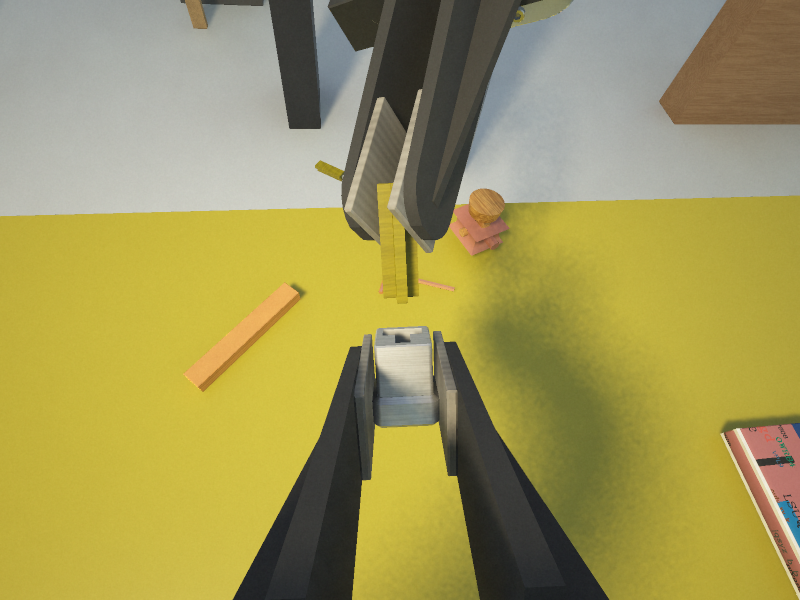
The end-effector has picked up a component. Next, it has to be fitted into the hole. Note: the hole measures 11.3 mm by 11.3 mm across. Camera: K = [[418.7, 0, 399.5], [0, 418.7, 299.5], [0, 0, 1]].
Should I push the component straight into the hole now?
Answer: Not yet. Turn the component 2 degrees clockwise, as seen from its back end. Then slide it straight in.
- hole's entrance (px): (402, 335)
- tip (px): (401, 298)
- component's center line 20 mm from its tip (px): (398, 225)
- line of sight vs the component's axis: 75 degrees
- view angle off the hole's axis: 70 degrees
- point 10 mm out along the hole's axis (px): (400, 300)
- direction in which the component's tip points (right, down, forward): [0.05, 0.96, 0.26]
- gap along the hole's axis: 10 mm
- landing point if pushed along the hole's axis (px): (403, 335)
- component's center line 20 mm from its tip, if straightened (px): (398, 225)
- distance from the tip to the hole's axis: 0 mm
